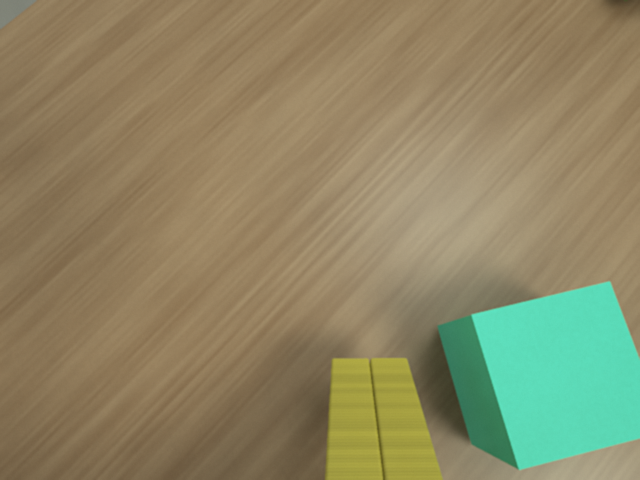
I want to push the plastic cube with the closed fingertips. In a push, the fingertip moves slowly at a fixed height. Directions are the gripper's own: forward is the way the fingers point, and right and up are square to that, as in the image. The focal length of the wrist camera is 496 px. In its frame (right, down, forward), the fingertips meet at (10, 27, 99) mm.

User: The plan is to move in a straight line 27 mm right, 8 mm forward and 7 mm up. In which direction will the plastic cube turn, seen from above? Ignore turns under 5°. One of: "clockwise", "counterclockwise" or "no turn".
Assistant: clockwise
